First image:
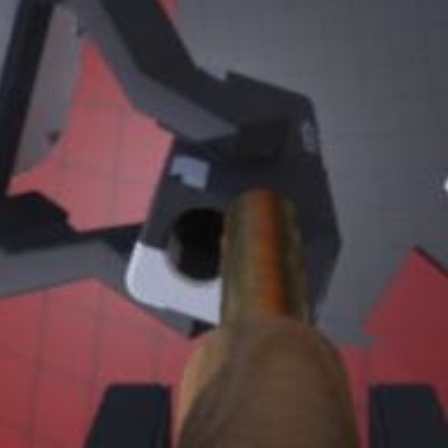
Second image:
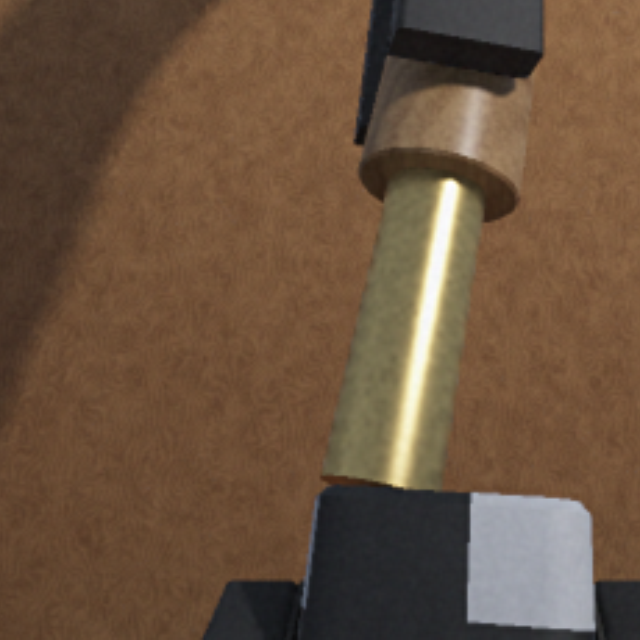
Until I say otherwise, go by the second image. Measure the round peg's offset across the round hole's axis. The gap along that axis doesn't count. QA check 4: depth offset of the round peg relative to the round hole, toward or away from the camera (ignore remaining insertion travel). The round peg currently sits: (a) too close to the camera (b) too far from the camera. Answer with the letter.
b
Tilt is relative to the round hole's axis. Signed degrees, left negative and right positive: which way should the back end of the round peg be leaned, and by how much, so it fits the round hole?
-7°
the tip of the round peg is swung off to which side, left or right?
left
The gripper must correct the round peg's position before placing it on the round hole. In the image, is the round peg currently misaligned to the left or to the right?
To the left
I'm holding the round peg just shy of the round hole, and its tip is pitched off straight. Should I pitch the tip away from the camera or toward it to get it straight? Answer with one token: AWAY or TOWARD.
AWAY
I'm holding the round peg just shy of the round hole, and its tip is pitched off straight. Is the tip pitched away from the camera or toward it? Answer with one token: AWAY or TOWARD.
TOWARD
